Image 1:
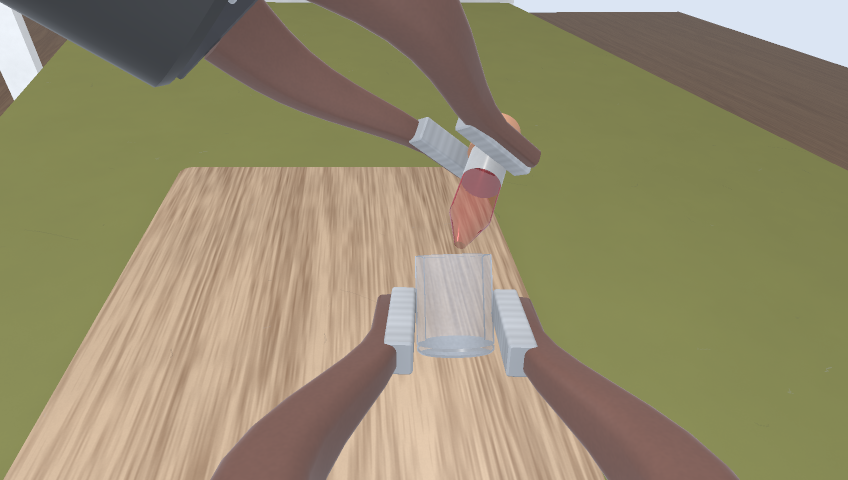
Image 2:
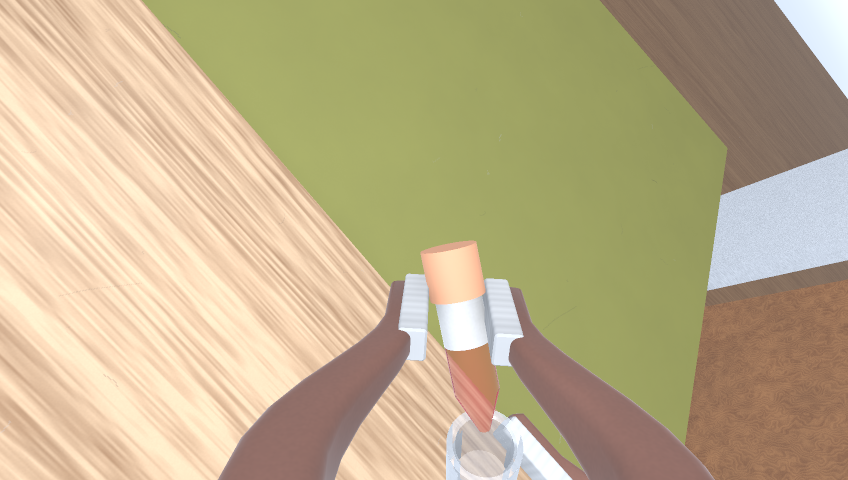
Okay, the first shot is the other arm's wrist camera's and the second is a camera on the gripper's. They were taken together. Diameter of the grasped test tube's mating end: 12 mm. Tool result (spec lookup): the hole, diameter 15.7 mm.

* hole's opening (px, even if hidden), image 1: (452, 255)
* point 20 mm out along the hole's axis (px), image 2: (489, 406)

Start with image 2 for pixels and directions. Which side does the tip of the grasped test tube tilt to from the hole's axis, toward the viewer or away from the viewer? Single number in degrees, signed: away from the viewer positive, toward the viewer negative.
-35

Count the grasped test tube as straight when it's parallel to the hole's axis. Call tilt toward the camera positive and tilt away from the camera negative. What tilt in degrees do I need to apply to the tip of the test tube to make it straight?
-35°
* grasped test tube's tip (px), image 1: (459, 245)

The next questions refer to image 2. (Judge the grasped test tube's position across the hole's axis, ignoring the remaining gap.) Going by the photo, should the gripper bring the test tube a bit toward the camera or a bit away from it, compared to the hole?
A bit toward the camera, 2.6 mm.
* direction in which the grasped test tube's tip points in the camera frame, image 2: [0.20, 0.97, 0.10]
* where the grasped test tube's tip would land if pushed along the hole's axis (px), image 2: (484, 434)
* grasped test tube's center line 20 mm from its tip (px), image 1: (477, 193)
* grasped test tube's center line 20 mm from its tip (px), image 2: (470, 357)
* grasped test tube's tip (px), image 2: (484, 429)

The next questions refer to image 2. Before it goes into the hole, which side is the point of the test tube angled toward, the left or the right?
It's angled toward the right.
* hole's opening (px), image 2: (484, 444)
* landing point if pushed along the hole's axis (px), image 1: (460, 255)

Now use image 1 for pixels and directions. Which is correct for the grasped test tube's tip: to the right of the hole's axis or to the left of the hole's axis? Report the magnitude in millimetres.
1.9 mm right

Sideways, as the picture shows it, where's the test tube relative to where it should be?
Too far right
